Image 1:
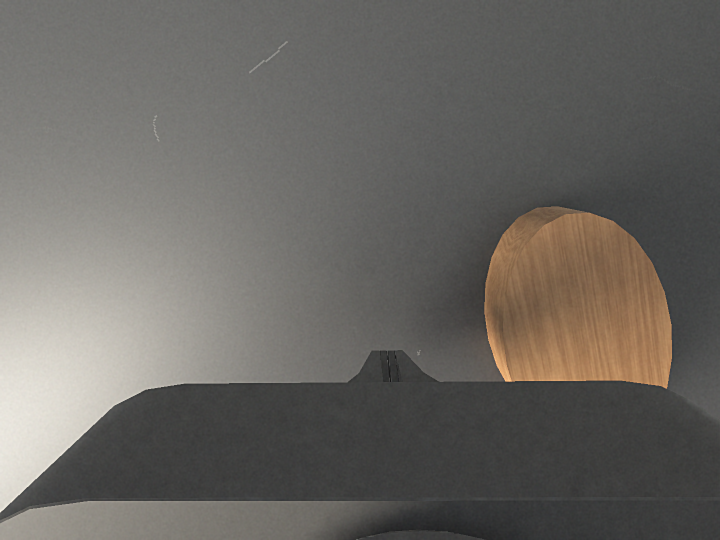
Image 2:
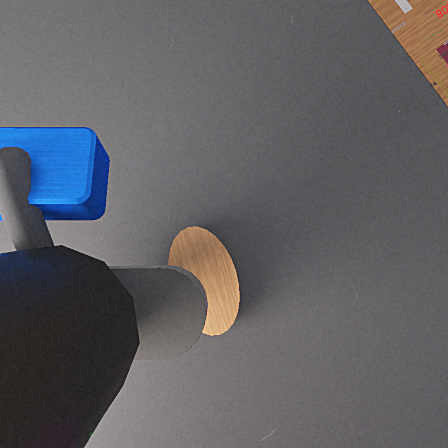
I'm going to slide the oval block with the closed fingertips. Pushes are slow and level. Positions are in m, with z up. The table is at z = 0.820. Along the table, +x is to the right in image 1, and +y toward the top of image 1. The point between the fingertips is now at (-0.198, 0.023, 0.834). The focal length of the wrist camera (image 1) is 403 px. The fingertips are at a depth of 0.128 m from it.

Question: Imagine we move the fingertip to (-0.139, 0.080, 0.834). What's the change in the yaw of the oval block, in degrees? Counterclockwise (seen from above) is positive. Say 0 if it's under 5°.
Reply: -30

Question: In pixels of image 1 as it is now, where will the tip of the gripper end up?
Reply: (599, 189)

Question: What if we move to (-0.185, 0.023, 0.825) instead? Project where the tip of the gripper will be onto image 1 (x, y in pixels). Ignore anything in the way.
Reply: (424, 357)

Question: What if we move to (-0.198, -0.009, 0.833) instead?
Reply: (385, 455)

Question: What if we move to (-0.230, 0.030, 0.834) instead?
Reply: (284, 350)
